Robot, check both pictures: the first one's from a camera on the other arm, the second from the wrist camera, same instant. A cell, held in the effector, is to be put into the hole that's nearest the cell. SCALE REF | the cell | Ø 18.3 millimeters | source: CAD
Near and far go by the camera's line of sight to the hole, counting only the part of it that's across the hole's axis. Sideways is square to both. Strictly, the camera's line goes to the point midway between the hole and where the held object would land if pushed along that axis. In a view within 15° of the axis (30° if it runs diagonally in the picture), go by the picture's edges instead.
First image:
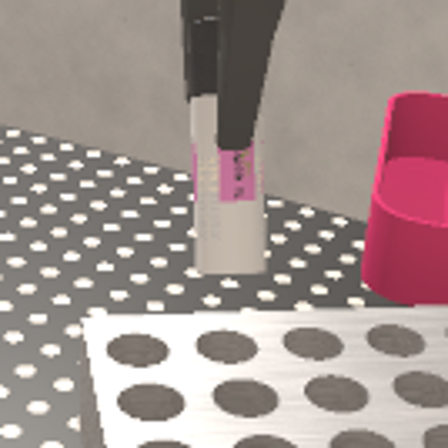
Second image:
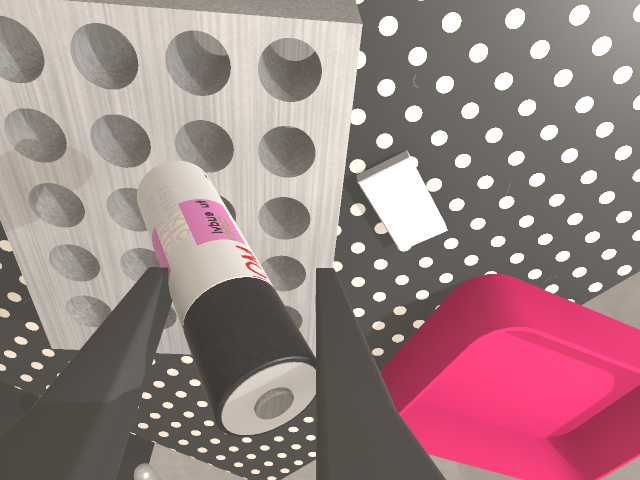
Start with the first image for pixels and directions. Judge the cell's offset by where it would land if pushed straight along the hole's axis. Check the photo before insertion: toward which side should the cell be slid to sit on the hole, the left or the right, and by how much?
The right, 7.3 mm
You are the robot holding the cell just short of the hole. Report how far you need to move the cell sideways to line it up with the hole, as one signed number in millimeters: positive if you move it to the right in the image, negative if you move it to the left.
+7.3 mm
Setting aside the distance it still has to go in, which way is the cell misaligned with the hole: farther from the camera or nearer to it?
Nearer
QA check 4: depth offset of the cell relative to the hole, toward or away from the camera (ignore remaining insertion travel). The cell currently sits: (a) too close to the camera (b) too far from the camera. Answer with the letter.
a
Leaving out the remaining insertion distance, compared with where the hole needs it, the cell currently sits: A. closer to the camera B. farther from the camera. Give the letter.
A
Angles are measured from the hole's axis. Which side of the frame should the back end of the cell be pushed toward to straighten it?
Right
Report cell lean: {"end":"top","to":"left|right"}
{"end":"top","to":"left"}
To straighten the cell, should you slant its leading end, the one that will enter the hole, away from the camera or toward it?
away
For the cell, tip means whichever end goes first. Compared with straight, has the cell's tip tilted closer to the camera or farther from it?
Closer to the camera.
